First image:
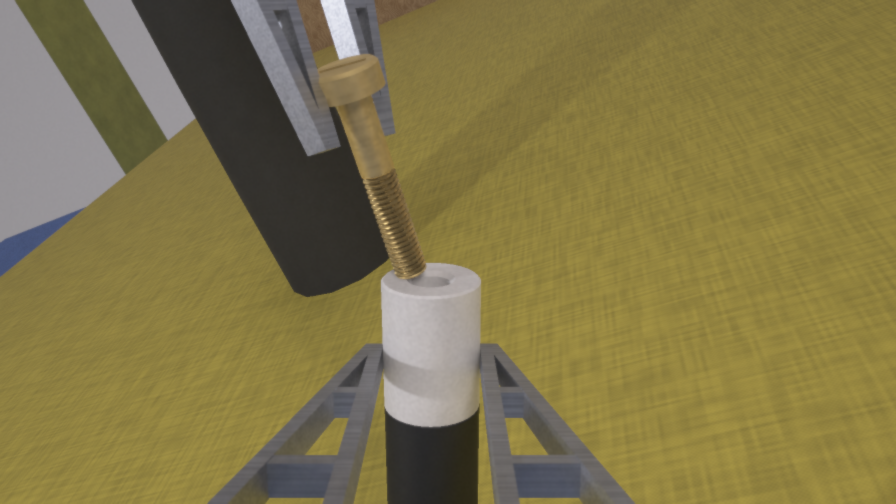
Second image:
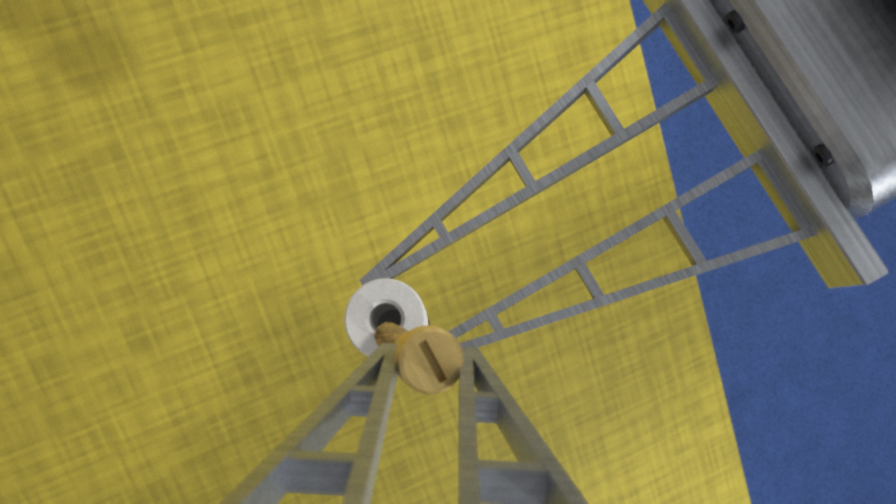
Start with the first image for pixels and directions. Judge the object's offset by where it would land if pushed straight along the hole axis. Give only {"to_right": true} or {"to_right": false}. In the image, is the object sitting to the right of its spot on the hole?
{"to_right": false}
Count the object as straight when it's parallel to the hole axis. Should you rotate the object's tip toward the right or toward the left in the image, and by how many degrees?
Toward the left, 16°
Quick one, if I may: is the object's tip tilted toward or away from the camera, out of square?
Away
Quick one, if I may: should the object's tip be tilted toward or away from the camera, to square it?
Toward
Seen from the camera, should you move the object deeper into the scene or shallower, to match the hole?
Shallower
